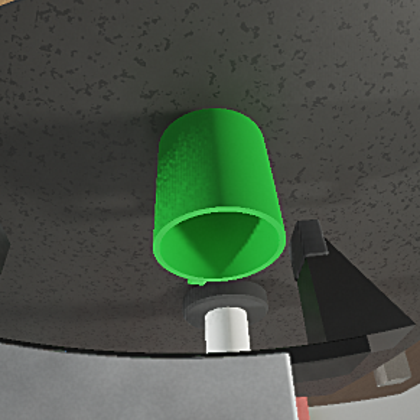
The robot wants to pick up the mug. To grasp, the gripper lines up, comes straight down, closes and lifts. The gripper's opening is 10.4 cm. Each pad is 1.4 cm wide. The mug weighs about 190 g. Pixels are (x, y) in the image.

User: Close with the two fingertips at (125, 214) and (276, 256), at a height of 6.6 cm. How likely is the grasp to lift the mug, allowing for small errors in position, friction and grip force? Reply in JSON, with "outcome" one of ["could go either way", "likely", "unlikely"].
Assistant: {"outcome": "likely"}
